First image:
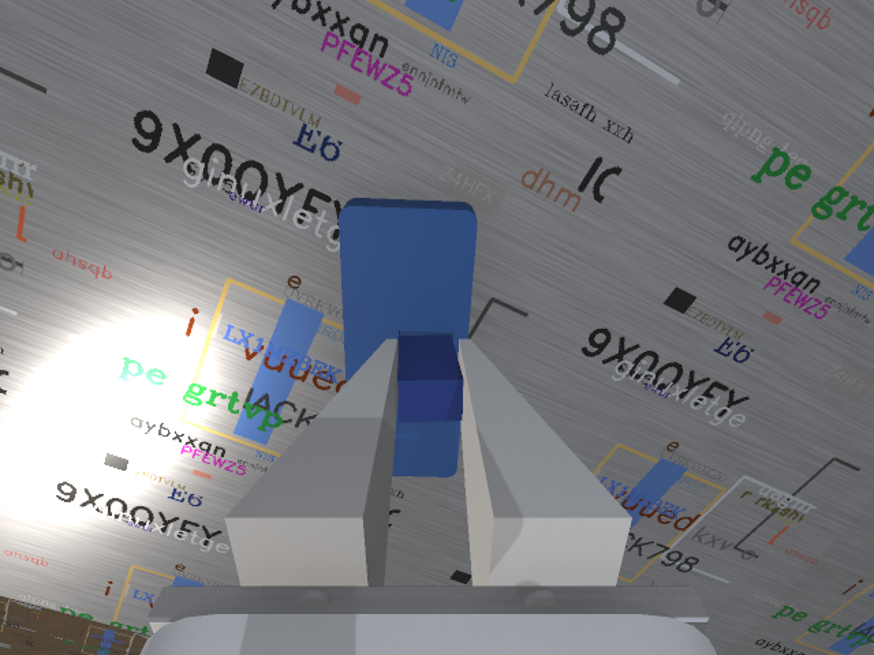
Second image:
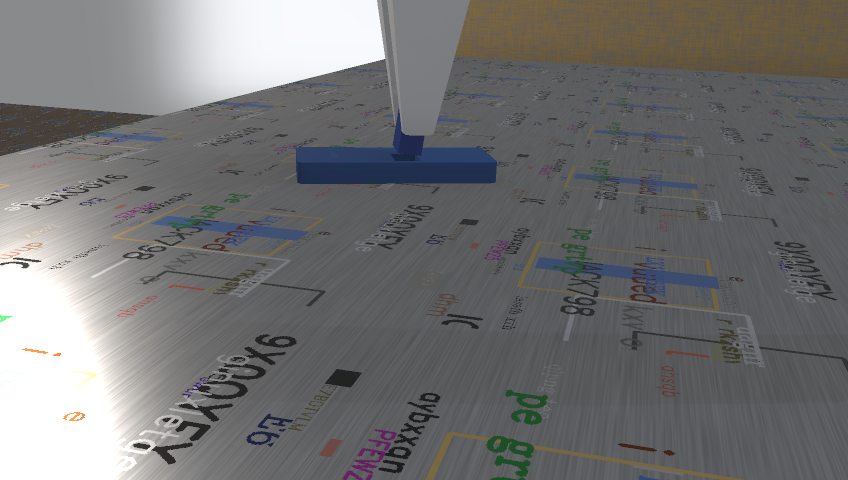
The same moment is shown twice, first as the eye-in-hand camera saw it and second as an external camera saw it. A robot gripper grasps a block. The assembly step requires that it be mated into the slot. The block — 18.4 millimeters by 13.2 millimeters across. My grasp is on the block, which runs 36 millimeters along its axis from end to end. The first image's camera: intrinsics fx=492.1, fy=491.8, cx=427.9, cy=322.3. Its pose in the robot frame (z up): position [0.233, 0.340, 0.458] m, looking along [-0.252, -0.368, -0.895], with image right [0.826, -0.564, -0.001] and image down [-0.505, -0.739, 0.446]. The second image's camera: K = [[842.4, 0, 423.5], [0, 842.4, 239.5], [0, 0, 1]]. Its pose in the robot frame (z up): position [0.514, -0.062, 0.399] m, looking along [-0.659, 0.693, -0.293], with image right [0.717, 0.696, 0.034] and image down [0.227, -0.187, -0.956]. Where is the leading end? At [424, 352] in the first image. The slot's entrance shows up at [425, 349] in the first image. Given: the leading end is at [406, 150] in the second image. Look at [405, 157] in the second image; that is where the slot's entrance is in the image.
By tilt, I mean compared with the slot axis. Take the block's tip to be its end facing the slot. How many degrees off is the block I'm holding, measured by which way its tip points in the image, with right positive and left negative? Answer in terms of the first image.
-3.0°
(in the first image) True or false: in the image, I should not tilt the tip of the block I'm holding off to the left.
True
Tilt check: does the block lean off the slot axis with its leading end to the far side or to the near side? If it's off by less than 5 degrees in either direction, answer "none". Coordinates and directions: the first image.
far side
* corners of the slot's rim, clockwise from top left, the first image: [398, 330], [454, 332], [451, 367], [398, 365]
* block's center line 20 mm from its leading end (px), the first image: [427, 377]
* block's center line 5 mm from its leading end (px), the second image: [408, 141]
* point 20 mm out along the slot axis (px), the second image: [406, 121]
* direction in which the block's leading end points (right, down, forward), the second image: [-0.17, 0.93, 0.31]
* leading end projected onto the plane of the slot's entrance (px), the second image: [406, 157]
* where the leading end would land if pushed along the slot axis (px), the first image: [424, 347]
